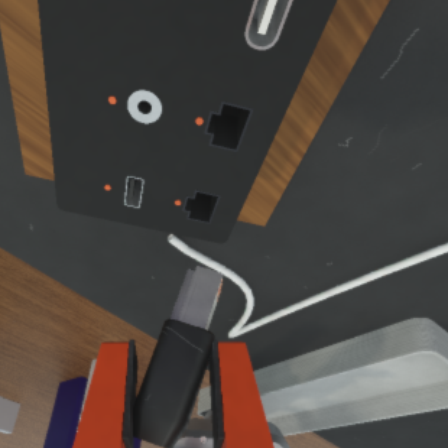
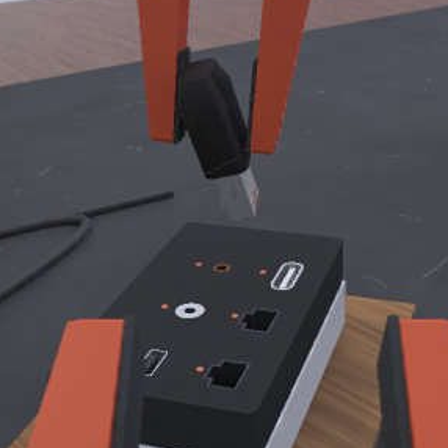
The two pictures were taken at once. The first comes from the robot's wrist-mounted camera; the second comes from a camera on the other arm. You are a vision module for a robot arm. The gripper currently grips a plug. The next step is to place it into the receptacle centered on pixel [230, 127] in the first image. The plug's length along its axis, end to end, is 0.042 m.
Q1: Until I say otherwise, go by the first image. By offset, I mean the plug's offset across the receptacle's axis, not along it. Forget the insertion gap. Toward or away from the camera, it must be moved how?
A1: Toward the camera

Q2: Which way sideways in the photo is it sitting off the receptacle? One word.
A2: left

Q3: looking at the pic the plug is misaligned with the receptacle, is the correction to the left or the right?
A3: to the right

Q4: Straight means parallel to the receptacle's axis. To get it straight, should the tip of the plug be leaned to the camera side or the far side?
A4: Lean it 12.2° to the far side.

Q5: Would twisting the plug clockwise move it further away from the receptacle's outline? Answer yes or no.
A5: No

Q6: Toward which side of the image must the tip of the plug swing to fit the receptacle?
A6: Left

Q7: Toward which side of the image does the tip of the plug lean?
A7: Right
